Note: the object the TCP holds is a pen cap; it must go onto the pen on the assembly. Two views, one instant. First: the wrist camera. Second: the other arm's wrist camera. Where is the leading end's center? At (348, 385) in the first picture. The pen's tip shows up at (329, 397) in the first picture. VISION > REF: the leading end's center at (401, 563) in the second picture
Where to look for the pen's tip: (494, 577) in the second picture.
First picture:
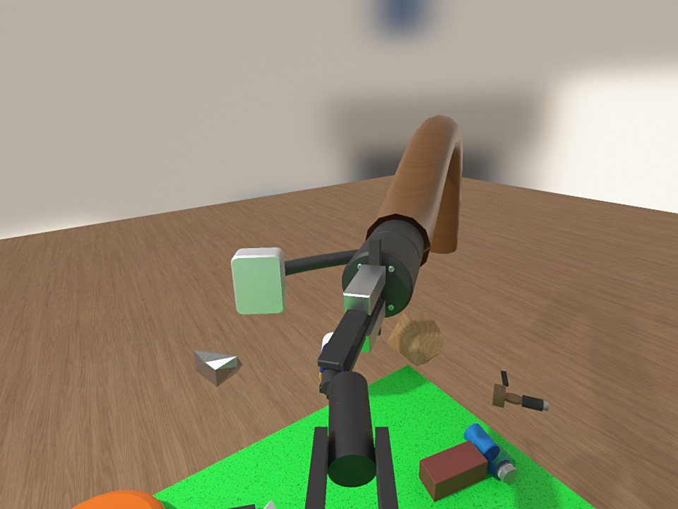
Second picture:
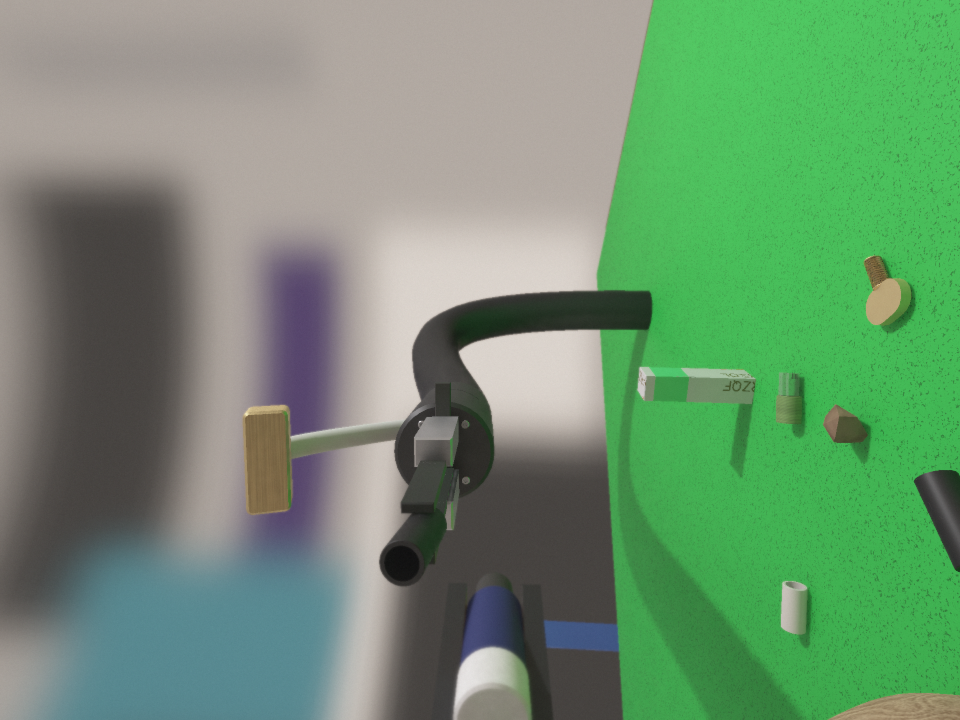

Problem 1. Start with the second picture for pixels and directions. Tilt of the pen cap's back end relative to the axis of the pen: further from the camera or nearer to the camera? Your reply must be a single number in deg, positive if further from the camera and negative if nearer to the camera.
1
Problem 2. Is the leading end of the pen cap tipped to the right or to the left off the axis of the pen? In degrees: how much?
Left, 6°
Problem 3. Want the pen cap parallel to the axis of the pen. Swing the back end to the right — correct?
No
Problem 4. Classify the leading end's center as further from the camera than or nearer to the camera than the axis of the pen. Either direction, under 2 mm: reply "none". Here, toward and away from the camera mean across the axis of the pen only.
Further
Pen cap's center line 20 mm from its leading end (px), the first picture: (350, 427)
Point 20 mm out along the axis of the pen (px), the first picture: (327, 428)
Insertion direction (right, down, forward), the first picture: [0.00, -0.33, 0.94]
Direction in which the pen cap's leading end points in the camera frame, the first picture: [-0.03, -0.42, 0.91]
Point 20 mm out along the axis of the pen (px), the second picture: (495, 546)
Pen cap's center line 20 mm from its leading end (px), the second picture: (417, 540)
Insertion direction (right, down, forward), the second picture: [-0.01, 0.06, -1.00]
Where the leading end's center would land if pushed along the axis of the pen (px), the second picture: (382, 612)
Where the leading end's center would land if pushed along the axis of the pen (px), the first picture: (348, 345)
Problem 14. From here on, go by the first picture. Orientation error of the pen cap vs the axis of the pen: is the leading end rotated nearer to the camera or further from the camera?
Nearer
